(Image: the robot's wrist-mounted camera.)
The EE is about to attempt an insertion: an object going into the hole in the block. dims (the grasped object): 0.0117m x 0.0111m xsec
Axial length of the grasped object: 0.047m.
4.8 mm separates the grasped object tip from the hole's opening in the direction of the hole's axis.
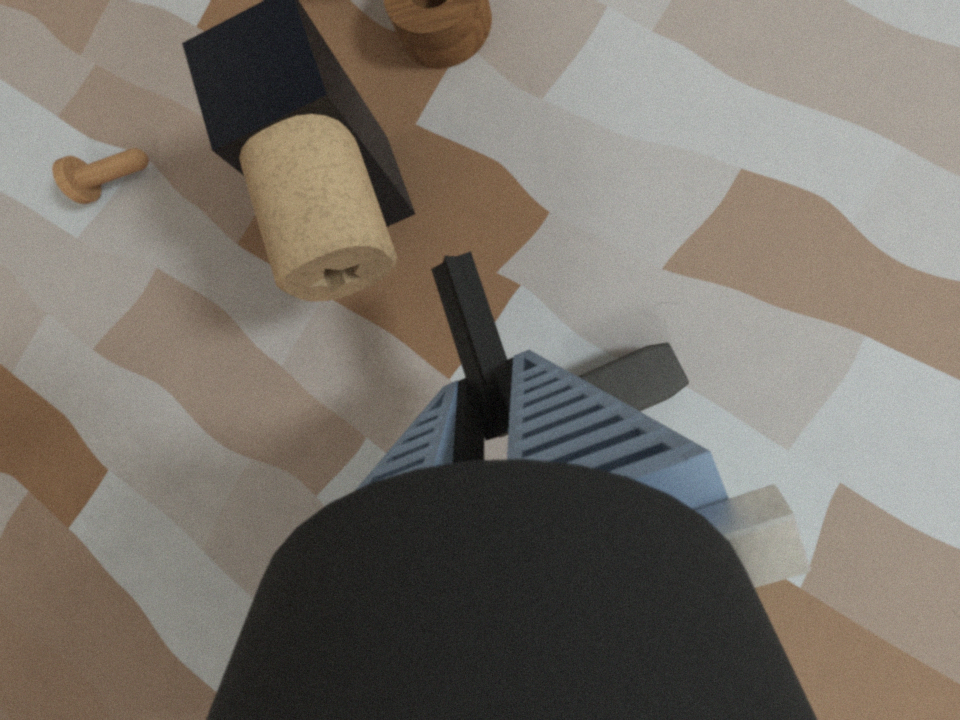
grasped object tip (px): (453, 262)
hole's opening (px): (338, 278)
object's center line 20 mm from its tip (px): (476, 332)
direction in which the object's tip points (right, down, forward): [-0.30, -0.93, 0.21]
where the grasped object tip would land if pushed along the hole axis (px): (447, 246)
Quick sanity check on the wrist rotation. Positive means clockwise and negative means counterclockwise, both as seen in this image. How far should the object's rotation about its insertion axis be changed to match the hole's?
7.4°
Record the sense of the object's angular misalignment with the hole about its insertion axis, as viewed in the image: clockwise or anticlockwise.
anticlockwise
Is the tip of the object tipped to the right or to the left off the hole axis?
right
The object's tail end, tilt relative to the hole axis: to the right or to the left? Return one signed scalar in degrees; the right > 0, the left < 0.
-2.2
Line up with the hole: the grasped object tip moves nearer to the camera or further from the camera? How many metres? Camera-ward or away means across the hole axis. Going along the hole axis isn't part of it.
nearer, 0.0021 m
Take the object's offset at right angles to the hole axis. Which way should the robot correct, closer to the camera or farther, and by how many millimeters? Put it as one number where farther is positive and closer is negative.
-2.1 mm
